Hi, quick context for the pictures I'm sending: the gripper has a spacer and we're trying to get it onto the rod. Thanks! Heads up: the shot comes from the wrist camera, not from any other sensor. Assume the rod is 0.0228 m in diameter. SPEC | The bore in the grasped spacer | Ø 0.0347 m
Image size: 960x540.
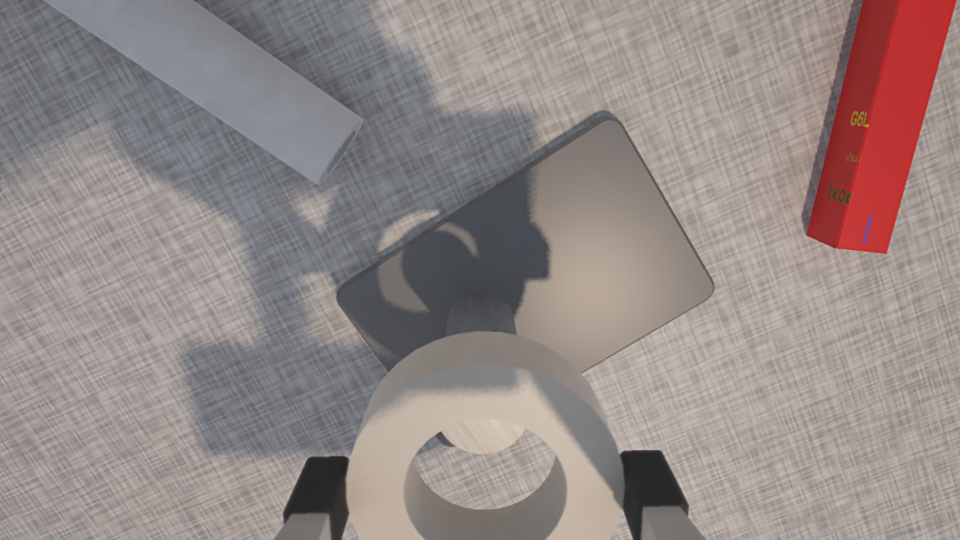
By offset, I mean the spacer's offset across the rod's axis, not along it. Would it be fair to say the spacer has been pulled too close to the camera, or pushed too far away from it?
pushed
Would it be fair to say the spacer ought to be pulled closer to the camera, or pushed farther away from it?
pulled
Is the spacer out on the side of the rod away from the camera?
Yes
